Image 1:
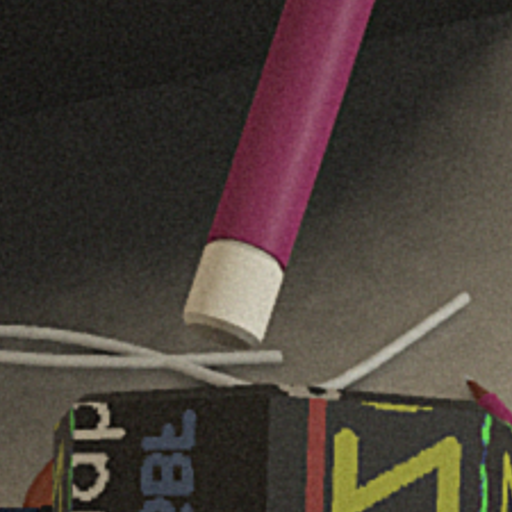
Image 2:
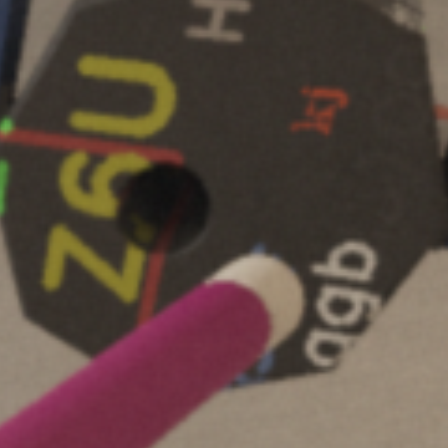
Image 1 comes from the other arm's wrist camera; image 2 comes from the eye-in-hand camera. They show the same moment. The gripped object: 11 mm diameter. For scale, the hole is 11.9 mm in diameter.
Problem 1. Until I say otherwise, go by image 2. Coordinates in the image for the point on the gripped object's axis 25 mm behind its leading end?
[176, 362]
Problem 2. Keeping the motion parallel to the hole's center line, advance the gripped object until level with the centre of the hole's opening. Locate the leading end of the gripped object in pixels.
[267, 269]
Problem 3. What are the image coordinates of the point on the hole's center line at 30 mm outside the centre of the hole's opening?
[129, 277]
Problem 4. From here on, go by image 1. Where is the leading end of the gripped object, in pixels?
[219, 336]
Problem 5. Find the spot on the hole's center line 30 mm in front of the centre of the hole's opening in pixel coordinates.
[332, 185]
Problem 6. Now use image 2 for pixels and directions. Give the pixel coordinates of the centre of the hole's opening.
[162, 210]
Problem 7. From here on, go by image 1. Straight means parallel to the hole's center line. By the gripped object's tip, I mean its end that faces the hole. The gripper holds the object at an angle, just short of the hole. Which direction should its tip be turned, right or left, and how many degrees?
Right, 17 degrees
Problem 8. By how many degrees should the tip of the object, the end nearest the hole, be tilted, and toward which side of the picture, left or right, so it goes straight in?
17° to the right
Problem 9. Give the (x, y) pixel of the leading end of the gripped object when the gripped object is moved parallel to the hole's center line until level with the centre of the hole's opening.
[217, 429]
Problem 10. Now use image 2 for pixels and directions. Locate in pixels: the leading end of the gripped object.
[260, 298]
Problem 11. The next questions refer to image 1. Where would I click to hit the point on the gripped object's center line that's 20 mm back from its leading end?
[267, 192]
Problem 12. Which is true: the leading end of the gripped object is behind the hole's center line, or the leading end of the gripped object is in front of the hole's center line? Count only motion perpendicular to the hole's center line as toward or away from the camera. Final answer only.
Behind
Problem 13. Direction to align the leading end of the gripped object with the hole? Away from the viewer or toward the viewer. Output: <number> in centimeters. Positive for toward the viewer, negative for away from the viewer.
0.65
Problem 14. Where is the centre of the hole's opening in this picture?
[324, 426]
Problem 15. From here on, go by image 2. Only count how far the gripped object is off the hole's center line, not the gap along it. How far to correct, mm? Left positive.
15.0 mm
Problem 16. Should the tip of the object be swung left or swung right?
It should be swung left.
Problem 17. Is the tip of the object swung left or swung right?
It's swung right.
